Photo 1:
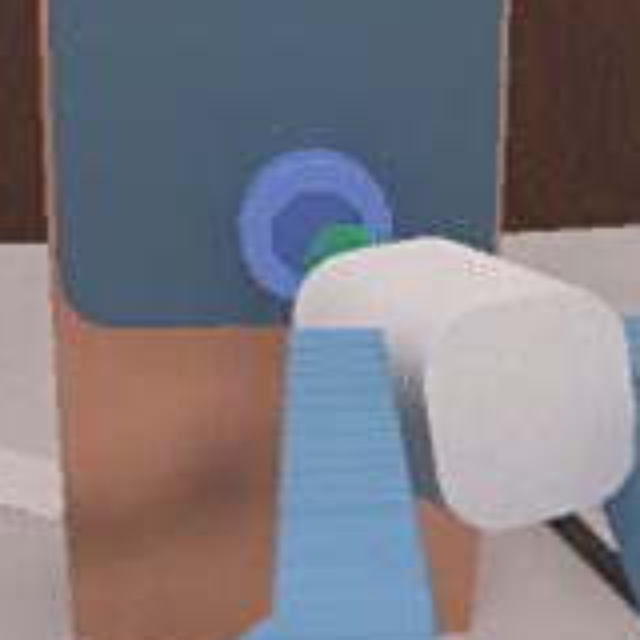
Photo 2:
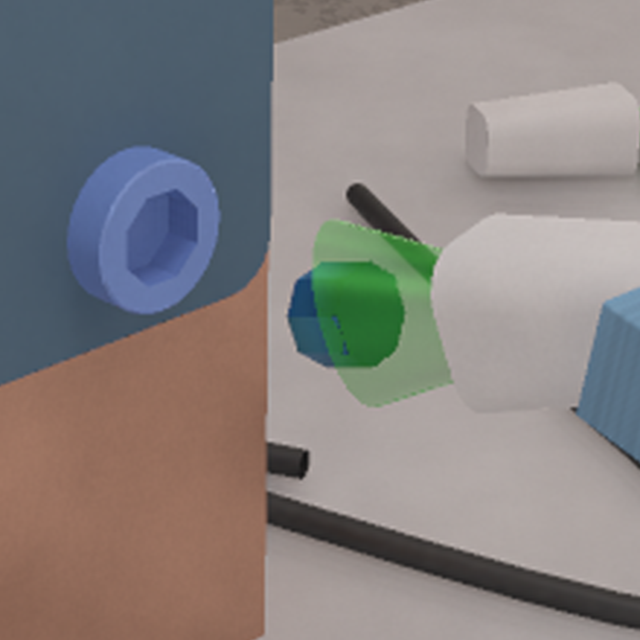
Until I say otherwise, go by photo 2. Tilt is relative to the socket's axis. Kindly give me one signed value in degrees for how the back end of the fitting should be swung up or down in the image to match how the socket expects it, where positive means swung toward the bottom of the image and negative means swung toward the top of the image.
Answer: +17°

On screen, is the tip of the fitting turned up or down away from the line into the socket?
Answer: down

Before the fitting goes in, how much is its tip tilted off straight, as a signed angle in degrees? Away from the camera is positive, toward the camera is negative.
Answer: +5°

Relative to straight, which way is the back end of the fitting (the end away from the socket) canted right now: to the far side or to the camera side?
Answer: Camera side

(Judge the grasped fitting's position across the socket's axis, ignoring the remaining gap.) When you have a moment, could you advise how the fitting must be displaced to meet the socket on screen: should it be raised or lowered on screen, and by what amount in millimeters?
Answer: Raised, 1.4 mm

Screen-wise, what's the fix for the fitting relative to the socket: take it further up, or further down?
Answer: Take it further up on the screen.
